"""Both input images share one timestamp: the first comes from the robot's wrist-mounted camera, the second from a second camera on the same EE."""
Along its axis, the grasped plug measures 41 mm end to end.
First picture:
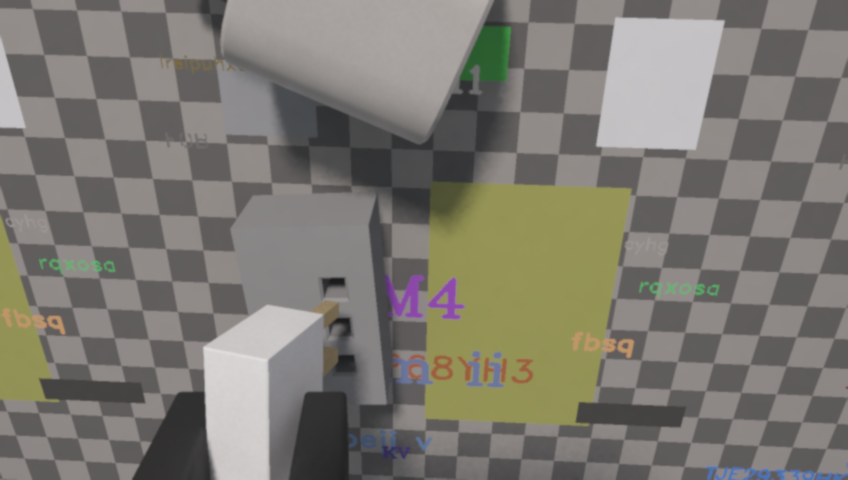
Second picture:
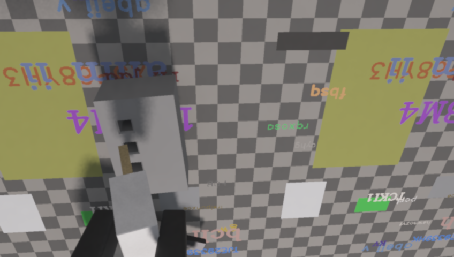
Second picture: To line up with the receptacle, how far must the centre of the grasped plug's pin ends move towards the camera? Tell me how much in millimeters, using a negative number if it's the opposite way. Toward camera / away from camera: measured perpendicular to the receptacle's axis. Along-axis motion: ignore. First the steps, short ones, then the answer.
The second picture: tip at (127, 166), receptacle at (130, 148)
The first picture: tip at (331, 354), receptacle at (339, 328)
Let g be the gap along the axis, d the offset away from the second picture's camera, and s the offset to the right in the second picture
s ≈ 0.4 mm
In the second picture it looks 7.9 mm out along the axis: 0.62 g + 0.79 d = 7.9
In the first picture it looks 6.4 mm out along the axis: 0.6 g - 0.8 d - 0.04 s = 6.4
Solving: g = 11.7 mm, d = 0.8 mm
So: +0.8

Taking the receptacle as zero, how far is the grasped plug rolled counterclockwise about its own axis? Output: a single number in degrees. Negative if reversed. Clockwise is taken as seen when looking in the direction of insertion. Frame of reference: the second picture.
-4

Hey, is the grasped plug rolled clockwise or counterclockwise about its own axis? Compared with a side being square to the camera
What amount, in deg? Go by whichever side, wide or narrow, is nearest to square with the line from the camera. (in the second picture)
1° counterclockwise

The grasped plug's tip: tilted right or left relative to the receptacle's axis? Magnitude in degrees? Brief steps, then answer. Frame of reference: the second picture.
Tip at (127, 166)
30 mm back along its center line: (138, 226)
If it were straight, that would be at (114, 219)
The difference has a component of 25.1 px right
At about 2.77 px/mm, that's 25.1 / 2.77 = 9.1 mm
Its back end leans asin(9.1 / 30) = 18° that way, so its tip points left
So: 18° left

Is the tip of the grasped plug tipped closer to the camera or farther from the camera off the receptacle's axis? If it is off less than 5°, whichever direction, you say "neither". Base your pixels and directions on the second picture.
Closer

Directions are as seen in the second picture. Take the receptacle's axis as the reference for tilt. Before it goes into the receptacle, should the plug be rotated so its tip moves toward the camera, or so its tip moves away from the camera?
It should be rotated so its tip moves away from the camera.

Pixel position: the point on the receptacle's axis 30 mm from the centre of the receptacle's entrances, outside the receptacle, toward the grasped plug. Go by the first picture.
(317, 409)

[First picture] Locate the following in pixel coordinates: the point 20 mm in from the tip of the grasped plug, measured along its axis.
(292, 392)

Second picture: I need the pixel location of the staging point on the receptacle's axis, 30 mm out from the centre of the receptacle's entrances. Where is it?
(119, 194)

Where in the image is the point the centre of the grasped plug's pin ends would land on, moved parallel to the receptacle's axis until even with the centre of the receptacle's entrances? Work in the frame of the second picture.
(131, 149)

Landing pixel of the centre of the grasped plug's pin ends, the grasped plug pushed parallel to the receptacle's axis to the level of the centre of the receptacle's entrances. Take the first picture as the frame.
(338, 326)
